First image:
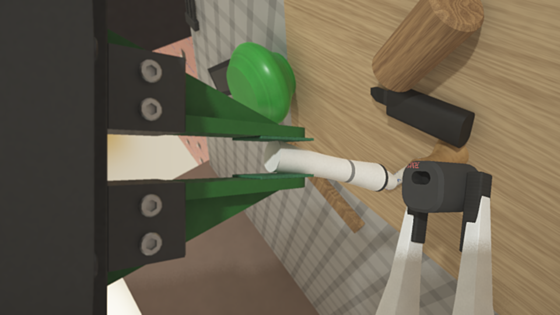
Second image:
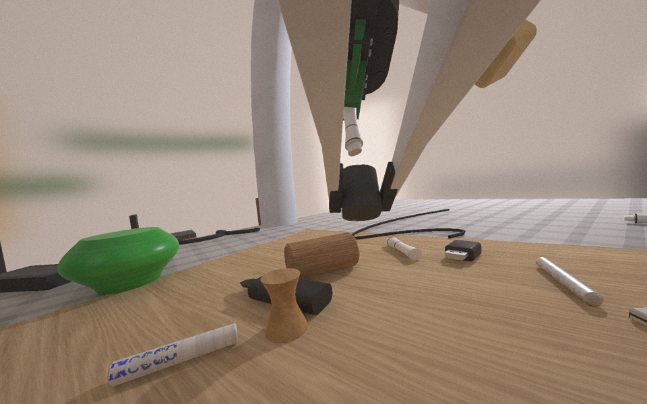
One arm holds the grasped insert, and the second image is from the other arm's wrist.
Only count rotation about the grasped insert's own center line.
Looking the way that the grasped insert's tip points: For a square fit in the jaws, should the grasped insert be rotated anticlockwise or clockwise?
anticlockwise
